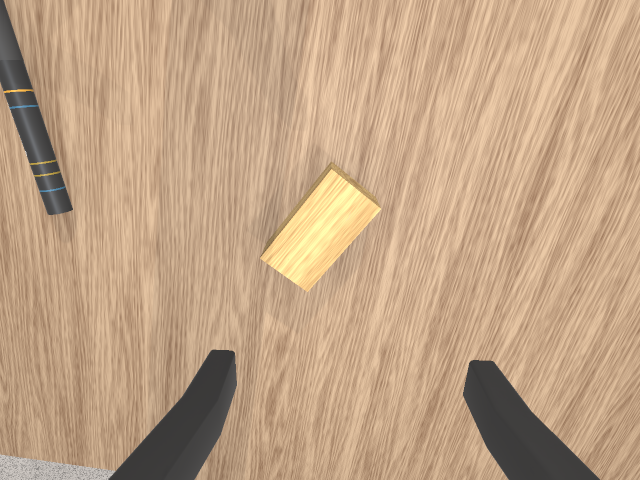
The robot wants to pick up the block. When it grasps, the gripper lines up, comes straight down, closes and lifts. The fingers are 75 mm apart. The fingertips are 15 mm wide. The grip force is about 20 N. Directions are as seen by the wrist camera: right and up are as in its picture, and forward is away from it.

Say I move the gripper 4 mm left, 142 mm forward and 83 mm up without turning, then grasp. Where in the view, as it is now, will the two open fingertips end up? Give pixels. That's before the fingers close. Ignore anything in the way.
(275, 182) and (381, 186)

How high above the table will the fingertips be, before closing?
7 mm

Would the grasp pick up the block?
No.
